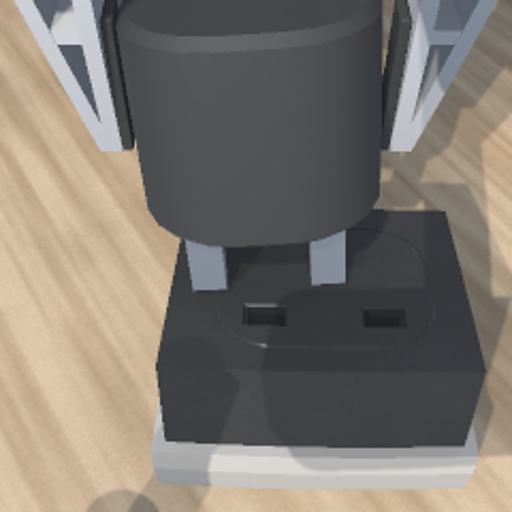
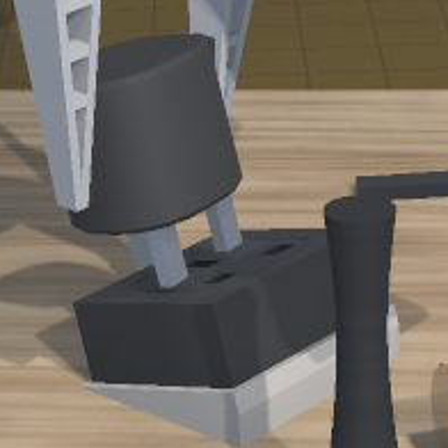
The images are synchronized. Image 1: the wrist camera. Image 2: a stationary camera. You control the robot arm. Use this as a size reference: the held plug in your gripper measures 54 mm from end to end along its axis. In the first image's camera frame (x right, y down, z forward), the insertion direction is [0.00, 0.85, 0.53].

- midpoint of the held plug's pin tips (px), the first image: (268, 249)
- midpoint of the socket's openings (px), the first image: (323, 282)
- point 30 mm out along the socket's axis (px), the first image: (332, 148)
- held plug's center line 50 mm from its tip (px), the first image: (250, 12)
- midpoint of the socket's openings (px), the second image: (222, 263)
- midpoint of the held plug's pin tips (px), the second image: (174, 264)
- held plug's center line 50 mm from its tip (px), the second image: (125, 76)
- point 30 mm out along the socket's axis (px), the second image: (195, 149)
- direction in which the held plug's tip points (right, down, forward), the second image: [0.23, 0.95, 0.18]
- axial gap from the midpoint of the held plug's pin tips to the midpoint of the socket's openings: 3.5 mm
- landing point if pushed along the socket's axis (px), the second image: (177, 278)
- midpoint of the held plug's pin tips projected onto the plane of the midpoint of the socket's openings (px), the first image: (268, 262)
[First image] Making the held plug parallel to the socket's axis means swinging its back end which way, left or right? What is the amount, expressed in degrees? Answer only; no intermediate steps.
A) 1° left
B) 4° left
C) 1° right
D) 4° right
D
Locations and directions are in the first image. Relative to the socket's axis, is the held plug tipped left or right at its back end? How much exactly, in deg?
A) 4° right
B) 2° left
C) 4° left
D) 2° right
C
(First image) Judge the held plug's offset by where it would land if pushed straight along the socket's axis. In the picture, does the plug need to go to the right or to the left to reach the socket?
It needs to go to the right.
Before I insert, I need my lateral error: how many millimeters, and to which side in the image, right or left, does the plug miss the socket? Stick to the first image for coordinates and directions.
11.0 mm, left
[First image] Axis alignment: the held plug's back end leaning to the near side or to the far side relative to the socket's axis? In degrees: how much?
near side, 3°
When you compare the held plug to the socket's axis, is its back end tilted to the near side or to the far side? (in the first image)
near side
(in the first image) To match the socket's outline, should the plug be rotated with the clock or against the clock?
with
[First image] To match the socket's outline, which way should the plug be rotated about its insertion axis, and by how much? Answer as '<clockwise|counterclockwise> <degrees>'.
clockwise 2
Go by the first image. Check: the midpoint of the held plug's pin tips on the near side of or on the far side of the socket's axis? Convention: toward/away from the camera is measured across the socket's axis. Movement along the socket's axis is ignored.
far side
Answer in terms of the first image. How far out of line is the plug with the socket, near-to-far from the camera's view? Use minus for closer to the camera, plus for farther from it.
+5.5 mm
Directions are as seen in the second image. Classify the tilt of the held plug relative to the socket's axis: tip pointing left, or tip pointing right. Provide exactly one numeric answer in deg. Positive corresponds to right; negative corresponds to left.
1
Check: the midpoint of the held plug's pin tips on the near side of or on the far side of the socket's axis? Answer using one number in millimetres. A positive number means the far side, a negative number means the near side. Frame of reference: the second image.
-3.3
